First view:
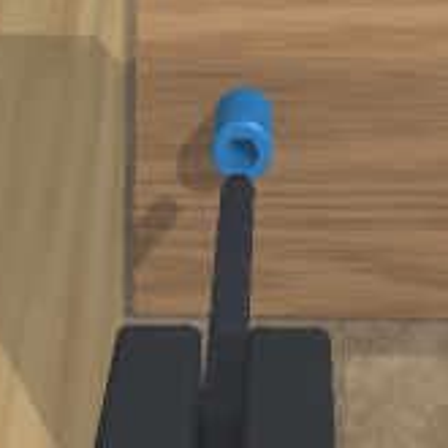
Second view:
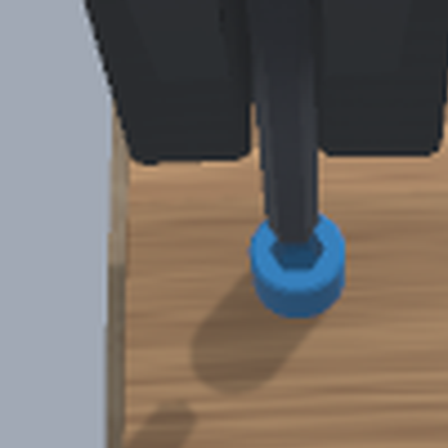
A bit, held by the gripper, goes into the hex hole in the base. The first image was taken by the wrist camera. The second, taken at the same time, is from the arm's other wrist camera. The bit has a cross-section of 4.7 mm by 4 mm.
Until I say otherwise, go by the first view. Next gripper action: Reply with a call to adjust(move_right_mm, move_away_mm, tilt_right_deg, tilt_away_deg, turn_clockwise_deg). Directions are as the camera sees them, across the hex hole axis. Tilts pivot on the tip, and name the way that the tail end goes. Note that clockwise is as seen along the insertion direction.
adjust(0.2, 0.1, 0, 0, 0)
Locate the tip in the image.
x=238, y=186
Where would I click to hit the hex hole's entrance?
x=241, y=153
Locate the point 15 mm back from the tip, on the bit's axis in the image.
x=230, y=299
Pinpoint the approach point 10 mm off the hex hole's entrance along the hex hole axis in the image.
x=237, y=218
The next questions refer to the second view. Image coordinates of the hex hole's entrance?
x=297, y=249
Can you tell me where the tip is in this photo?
x=292, y=224
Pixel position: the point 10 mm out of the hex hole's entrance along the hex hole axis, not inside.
x=293, y=202
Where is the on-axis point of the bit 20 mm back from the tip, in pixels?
x=286, y=117
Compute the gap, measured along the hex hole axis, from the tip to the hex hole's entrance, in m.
0.005
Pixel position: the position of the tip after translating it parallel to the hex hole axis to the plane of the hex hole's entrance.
x=294, y=248
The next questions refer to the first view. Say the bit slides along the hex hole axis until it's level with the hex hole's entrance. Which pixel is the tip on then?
x=240, y=153
